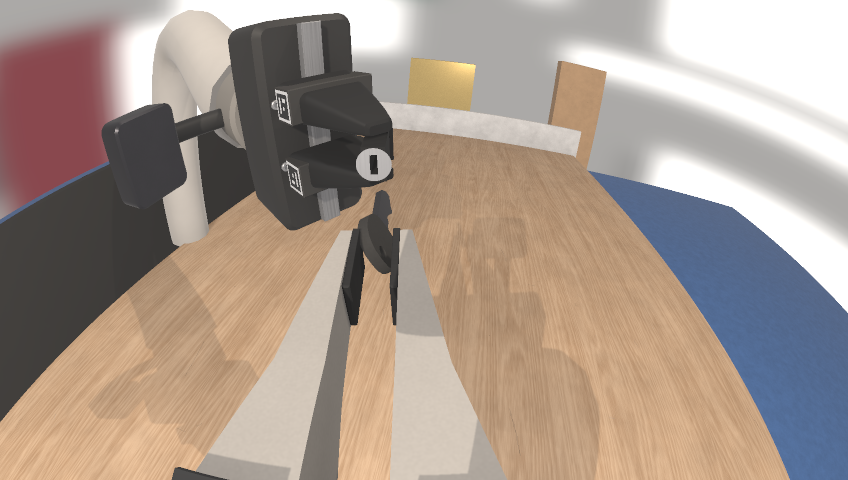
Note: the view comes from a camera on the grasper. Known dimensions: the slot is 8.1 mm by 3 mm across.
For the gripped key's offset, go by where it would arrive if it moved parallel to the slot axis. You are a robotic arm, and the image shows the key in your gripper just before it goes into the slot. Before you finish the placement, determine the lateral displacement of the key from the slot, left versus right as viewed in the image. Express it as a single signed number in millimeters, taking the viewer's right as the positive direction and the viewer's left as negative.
+6.4 mm

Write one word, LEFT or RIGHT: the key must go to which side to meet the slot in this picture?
LEFT

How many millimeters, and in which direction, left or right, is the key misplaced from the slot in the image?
6.4 mm, right

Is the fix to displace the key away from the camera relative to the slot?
No

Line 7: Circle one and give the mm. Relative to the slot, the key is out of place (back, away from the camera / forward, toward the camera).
Back, away from the camera, 10.6 mm

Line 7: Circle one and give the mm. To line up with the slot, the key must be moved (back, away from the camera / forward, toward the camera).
Forward, toward the camera, 10.6 mm

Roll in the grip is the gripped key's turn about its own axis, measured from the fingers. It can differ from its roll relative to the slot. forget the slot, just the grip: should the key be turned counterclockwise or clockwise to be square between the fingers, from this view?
clockwise

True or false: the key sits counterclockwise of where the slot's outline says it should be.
True.

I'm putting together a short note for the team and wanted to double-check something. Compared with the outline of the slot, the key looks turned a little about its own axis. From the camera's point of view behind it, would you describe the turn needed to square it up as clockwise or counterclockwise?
Clockwise
